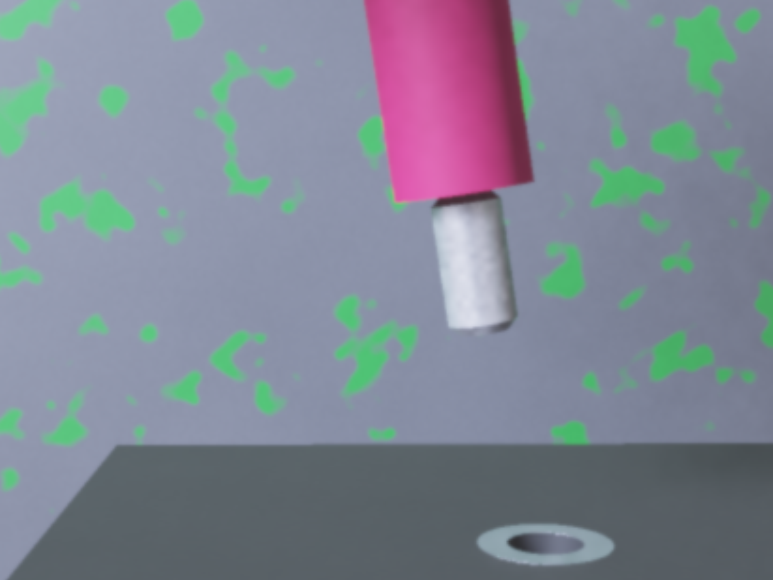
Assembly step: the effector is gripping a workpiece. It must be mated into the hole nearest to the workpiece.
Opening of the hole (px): [545, 543]
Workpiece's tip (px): [484, 331]
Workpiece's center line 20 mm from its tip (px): [447, 74]
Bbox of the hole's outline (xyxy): [506, 532, 584, 555]

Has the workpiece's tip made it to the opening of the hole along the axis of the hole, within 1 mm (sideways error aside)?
No
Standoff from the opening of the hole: 17 mm
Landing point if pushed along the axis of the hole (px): [481, 541]
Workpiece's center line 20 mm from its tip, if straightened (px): [489, 71]

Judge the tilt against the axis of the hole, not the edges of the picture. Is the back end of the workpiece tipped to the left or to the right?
left

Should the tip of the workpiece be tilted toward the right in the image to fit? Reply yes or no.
no

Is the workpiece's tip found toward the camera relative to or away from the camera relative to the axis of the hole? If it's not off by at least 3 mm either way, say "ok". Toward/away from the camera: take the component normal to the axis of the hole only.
ok
